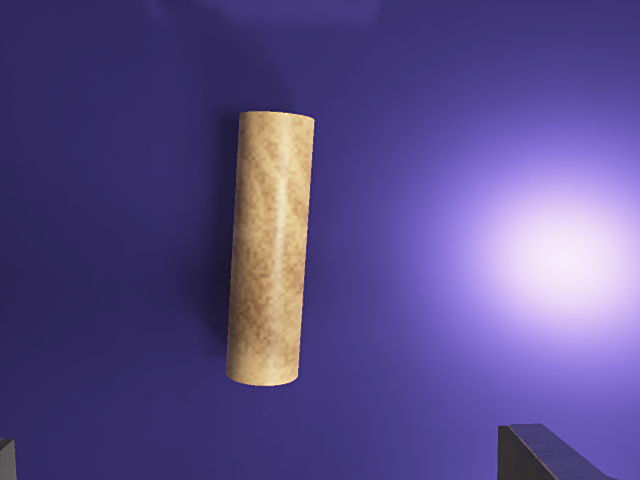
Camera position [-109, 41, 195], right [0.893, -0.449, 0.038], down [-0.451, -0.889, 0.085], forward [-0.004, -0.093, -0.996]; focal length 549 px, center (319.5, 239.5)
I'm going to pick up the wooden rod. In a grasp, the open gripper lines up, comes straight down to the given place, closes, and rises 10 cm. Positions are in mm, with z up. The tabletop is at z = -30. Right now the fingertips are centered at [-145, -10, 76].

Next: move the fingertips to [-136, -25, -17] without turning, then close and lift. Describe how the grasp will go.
It's held firmly, and lifts cleanly.
